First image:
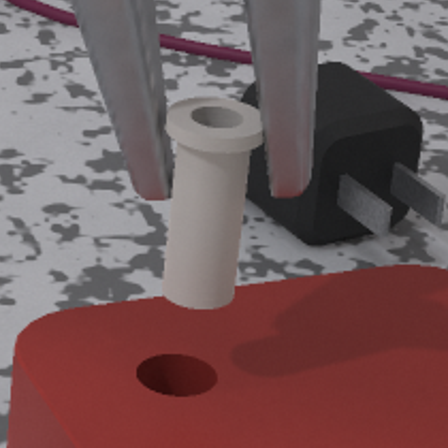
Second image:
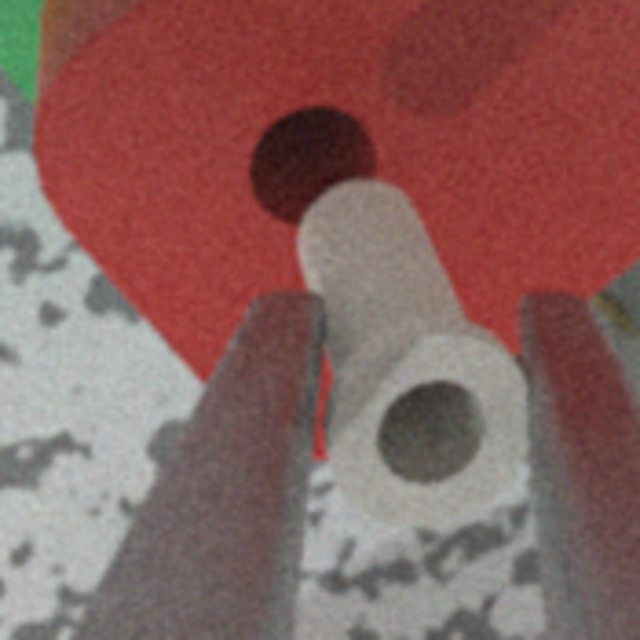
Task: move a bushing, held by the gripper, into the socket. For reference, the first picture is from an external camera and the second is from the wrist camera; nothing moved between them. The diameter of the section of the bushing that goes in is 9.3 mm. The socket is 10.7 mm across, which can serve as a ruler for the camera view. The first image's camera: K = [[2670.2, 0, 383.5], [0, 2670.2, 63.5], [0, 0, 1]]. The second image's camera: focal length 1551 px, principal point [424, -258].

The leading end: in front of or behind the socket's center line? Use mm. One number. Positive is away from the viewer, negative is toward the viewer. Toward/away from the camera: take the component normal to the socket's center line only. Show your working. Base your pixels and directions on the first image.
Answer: The first image: leading end at [198, 292], socket at [176, 374]
The second image: leading end at [359, 238], socket at [313, 167]
Let g be the gap along the axis, d the offset away from the first image's camera, and s the offset to the right in the first image
s ≈ 1.6 mm
In the first image it looks 10.8 mm out along the axis: 0.86 g + 0.51 d = 10.8
In the second image it looks 6.0 mm out along the axis: 0.46 g - 0.88 d + 0.1 s = 6.0
Solving: g = 12.6 mm, d = -0.1 mm
=> -0.1
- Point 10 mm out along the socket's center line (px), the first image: [183, 308]
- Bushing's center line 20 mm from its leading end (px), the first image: [213, 151]
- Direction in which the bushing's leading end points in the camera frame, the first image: [-0.12, 0.92, 0.38]
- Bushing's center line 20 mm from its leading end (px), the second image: [415, 388]
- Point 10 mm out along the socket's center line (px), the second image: [332, 226]
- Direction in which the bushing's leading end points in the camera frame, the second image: [-0.21, -0.16, 0.96]
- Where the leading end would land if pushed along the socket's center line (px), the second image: [332, 163]
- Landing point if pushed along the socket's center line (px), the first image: [189, 376]
